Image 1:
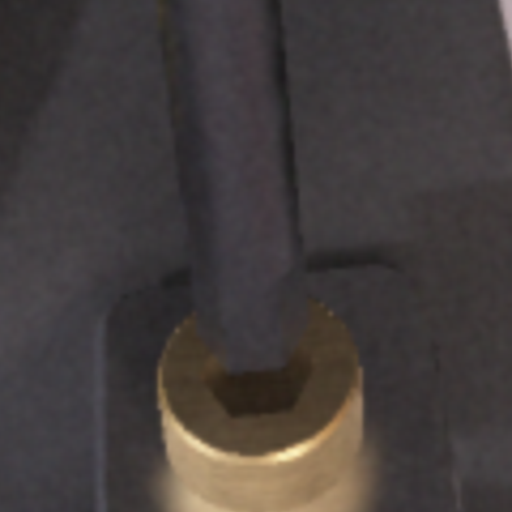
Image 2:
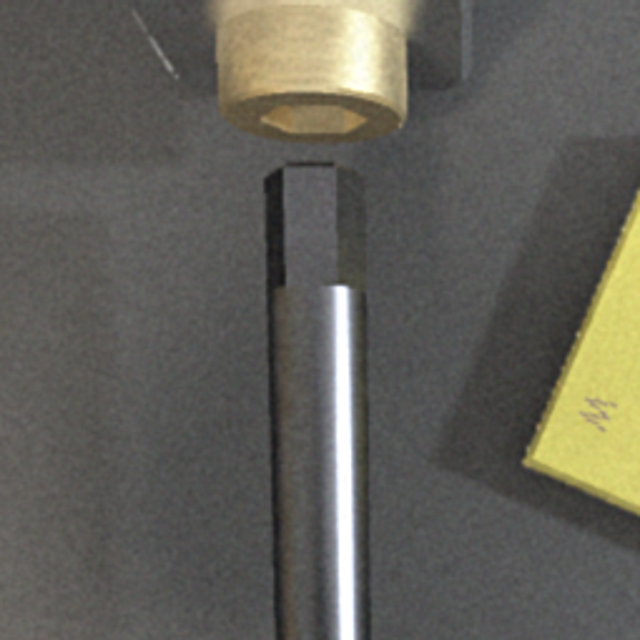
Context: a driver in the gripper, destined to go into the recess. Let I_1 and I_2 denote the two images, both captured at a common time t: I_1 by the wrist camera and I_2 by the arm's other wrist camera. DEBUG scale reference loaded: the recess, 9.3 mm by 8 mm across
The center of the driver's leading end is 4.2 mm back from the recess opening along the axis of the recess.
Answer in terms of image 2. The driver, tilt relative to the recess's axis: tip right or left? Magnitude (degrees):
0 deg
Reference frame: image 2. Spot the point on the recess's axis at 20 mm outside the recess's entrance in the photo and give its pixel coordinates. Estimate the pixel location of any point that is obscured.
[318, 363]
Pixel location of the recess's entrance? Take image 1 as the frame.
[258, 368]
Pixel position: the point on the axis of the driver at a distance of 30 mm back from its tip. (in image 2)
[321, 528]
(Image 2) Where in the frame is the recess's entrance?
[313, 119]
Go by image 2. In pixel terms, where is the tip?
[314, 171]
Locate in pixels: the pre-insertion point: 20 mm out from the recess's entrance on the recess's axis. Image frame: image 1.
[238, 186]
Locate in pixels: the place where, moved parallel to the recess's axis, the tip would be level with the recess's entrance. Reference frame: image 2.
[313, 119]
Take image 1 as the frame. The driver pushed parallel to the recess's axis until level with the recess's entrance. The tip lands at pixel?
[258, 369]
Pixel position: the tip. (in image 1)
[254, 332]
